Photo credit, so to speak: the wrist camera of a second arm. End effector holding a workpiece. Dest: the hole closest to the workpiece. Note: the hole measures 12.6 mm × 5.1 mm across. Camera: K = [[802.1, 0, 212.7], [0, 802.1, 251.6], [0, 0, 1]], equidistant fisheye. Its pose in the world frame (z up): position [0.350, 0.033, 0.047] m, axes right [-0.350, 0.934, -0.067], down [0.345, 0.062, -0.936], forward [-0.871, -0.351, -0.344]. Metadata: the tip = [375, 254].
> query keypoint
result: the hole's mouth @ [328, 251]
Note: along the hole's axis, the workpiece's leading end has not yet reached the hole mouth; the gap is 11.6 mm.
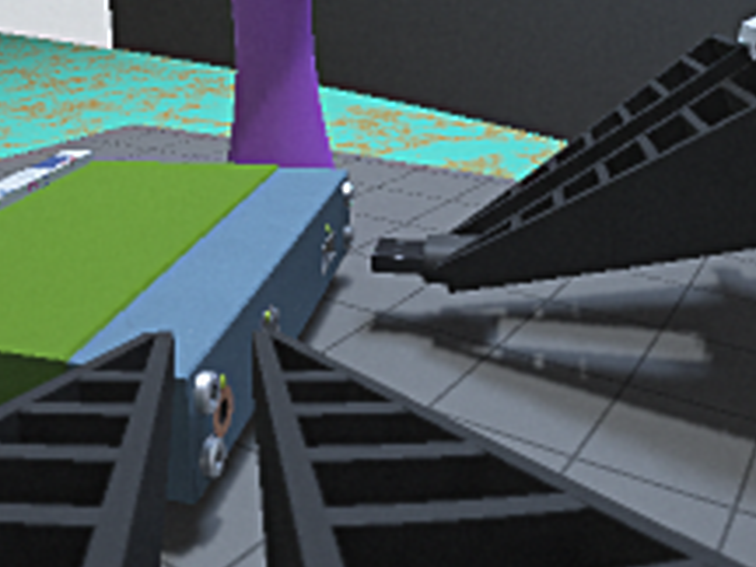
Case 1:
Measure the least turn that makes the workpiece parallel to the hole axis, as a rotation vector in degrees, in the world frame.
[0, 0, 0]
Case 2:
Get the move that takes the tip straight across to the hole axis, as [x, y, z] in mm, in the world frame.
[0.0, 0.0, 0.0]
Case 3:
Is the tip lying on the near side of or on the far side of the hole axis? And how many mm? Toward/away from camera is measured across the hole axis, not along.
Unclear from this view: somewhere between 9.0 mm to the near side and 8.0 mm to the far side. A closer look or another angle would help.
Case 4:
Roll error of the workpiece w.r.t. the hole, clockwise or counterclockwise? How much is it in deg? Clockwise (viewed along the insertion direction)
Unclear from this view: probably between 18.0 deg clockwise and 15.0 deg counterclockwise. A closer look or another angle would help.
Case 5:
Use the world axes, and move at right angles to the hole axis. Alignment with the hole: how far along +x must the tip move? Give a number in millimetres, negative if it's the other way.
0.0
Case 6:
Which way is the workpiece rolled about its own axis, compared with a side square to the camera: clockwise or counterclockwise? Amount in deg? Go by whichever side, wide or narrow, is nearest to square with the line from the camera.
Hard to tell from this view: somewhere between 3.0 deg counterclockwise and 35.0 deg counterclockwise. I'd look again from closer, or from another side.
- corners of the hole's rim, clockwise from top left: [333, 233], [333, 252], [322, 271], [322, 250]
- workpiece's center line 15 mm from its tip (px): [437, 258]
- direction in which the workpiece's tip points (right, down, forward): [-0.93, -0.06, 0.35]
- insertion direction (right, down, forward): [-0.93, -0.06, 0.35]
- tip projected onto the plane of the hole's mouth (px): [328, 251]
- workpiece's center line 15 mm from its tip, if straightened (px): [437, 258]
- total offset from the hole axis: 0.0 mm
